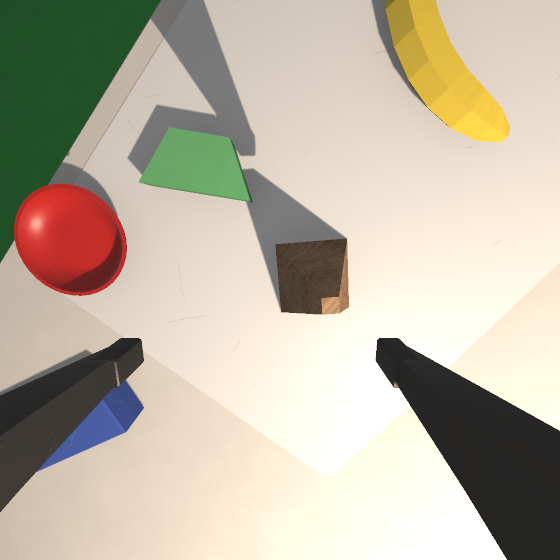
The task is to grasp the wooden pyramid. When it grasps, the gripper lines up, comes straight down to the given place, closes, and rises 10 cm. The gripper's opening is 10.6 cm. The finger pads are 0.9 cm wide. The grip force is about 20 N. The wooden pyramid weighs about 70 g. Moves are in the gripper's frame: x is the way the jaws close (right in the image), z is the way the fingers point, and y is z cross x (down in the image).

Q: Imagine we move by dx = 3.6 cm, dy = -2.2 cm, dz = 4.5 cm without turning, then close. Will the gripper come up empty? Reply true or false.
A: false
